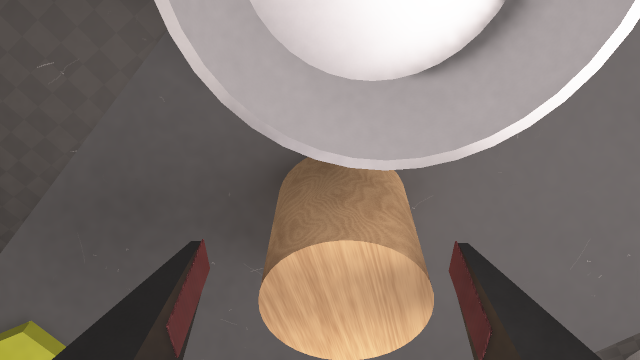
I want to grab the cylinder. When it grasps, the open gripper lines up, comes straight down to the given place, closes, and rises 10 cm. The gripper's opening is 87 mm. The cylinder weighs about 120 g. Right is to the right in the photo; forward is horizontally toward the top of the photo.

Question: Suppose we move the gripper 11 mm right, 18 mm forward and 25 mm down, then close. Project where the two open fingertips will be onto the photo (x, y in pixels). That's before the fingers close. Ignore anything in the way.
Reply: (244, 176) and (471, 177)

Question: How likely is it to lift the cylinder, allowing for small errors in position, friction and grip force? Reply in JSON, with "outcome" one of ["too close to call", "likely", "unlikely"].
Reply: {"outcome": "unlikely"}
